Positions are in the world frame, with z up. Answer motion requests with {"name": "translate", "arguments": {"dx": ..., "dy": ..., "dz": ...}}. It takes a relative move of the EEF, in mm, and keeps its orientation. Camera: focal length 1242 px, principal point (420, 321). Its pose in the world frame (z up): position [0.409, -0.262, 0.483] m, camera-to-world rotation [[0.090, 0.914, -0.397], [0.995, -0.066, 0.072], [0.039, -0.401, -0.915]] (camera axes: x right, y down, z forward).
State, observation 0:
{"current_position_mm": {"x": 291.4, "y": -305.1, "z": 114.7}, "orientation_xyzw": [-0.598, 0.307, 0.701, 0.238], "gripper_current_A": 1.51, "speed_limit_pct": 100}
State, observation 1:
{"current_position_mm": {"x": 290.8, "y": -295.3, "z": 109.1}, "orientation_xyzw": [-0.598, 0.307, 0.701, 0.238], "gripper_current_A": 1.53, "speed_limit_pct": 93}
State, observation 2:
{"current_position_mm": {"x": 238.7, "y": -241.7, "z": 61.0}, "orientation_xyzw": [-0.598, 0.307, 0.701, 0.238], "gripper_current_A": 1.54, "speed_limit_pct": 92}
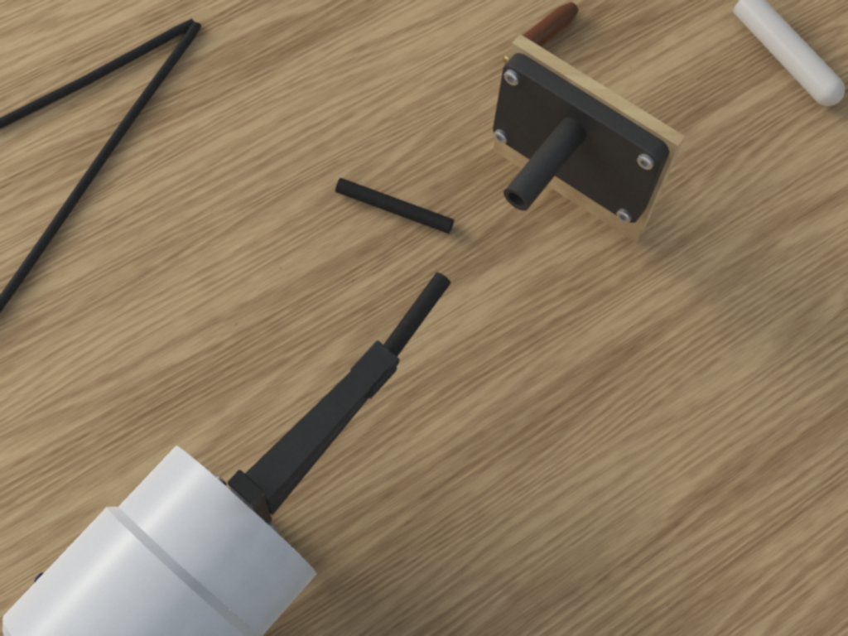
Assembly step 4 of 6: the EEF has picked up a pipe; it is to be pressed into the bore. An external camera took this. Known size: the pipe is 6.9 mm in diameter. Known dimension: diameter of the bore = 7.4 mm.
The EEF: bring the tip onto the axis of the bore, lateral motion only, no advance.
{"name": "translate", "arguments": {"dx": 1.6, "dy": 1.8, "dz": -0.5}}
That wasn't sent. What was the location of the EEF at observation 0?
{"x": 291.4, "y": -305.1, "z": 114.7}
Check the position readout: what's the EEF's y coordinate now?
-241.7
